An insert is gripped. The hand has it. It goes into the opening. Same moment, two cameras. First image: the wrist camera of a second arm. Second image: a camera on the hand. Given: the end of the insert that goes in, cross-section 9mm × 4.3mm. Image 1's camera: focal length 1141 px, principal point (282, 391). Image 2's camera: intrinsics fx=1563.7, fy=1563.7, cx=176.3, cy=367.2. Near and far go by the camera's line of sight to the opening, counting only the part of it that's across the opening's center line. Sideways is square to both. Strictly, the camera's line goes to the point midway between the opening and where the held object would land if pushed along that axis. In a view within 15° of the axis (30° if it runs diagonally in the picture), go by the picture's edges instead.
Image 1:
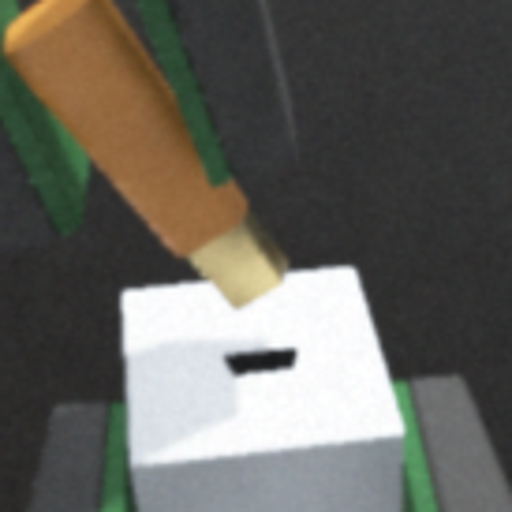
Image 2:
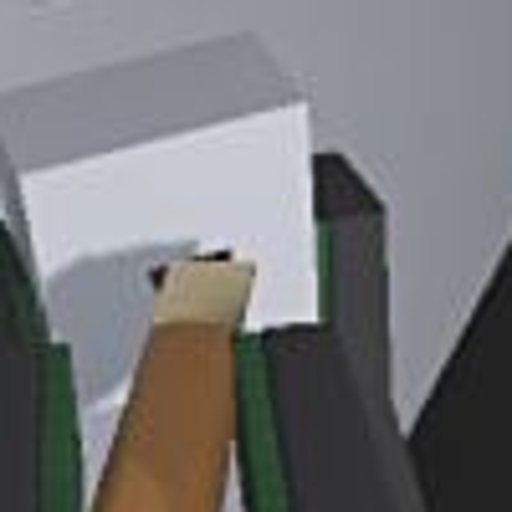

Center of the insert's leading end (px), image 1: (258, 289)
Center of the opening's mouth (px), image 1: (262, 361)
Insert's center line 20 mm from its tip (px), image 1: (163, 165)
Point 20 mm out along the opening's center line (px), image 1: (252, 217)
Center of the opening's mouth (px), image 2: (192, 276)
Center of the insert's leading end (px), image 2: (214, 276)
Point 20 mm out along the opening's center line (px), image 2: (257, 391)
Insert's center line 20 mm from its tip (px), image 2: (180, 413)
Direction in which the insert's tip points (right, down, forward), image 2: [0.17, -0.67, 0.72]
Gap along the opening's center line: 7.1 mm
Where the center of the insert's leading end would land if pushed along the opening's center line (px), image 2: (192, 238)
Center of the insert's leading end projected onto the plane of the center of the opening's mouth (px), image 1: (261, 336)
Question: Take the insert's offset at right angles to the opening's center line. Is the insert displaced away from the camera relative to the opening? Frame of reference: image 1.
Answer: Yes
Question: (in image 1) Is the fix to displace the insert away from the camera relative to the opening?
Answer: No
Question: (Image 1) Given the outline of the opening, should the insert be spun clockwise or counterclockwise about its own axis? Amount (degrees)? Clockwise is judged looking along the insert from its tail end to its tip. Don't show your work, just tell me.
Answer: Clockwise, 1.5 degrees
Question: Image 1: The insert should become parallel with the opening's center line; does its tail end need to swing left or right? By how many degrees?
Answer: Right, 27.7 degrees
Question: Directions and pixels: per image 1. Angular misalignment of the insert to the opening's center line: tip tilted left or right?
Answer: Right
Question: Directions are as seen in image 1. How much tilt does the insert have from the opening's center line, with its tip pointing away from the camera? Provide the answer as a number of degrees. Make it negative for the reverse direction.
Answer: 3.1
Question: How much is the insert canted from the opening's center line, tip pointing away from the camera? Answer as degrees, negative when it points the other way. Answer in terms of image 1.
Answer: 3.1
